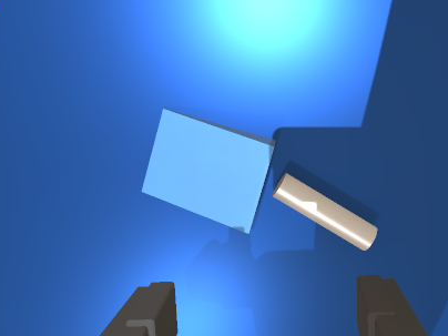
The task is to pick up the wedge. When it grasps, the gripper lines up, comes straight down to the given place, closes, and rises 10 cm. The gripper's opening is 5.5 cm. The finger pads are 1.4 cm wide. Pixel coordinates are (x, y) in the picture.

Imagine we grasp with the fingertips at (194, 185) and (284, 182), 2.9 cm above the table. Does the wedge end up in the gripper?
No.
